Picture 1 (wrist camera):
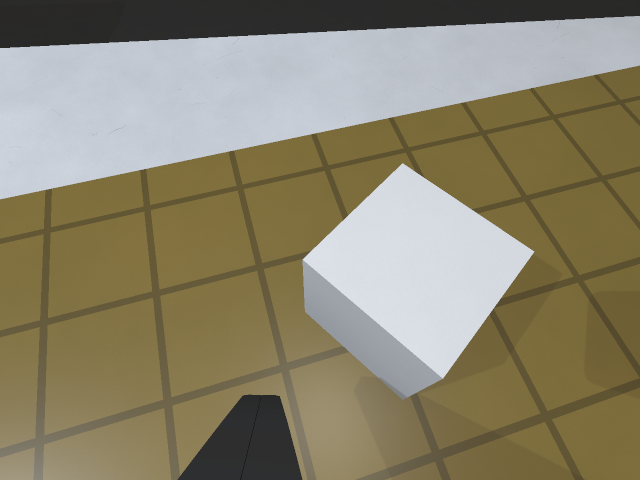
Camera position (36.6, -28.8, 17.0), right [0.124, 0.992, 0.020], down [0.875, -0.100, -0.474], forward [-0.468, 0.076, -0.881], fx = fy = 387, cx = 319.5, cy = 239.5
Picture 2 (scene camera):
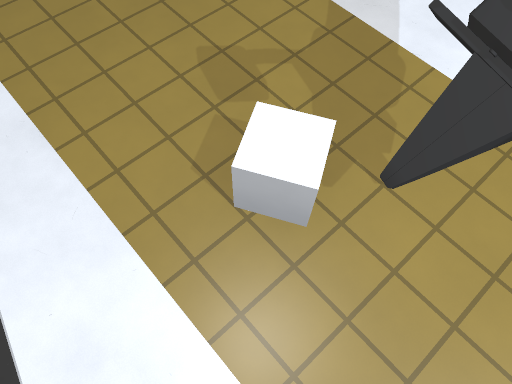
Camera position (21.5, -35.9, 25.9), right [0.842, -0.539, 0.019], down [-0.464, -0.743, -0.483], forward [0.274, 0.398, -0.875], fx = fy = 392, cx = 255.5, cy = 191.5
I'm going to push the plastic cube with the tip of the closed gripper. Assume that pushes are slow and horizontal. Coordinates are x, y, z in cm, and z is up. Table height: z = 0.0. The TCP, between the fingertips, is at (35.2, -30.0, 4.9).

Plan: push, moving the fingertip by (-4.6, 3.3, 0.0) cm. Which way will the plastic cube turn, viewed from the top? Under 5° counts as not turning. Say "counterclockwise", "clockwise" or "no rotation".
clockwise

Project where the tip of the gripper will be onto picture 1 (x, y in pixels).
(349, 249)

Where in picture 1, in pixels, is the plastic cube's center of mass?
(402, 286)

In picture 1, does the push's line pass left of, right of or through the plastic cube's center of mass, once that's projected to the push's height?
Left of it

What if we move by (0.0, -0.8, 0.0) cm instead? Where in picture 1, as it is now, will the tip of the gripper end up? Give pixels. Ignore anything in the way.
(235, 405)
